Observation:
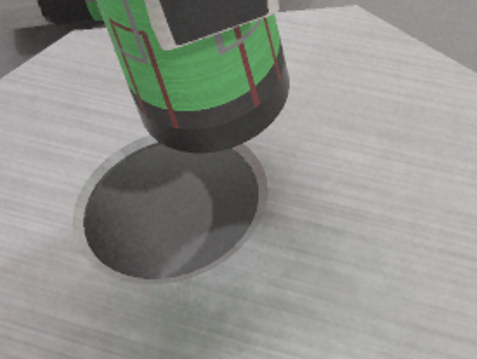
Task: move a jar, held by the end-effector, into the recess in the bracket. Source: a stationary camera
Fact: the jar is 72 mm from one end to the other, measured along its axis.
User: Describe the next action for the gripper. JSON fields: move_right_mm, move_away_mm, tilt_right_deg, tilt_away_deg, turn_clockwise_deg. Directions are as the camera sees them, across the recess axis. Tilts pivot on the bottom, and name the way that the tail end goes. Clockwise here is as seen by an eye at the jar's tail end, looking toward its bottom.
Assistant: {"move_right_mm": -13.5, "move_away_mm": -7.3, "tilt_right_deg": 2, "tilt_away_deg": 2, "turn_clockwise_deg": 0}
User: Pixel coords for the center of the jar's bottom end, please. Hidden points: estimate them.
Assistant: [216, 99]
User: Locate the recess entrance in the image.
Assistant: [170, 201]
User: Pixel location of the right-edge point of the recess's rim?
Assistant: [255, 175]
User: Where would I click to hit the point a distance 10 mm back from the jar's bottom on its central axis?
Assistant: [205, 64]
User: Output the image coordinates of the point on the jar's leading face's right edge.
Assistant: [278, 79]
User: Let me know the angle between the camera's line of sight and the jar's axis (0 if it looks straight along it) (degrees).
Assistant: 43 deg
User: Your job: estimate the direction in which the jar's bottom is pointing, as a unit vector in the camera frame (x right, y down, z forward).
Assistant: [0.10, 0.74, 0.67]
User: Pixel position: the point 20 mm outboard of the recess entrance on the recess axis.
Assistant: [149, 132]
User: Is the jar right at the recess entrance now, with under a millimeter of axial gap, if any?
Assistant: No
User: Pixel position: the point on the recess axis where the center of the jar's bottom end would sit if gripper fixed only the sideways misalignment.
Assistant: [153, 146]
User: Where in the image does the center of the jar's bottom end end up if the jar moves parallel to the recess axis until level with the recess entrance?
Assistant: [230, 154]
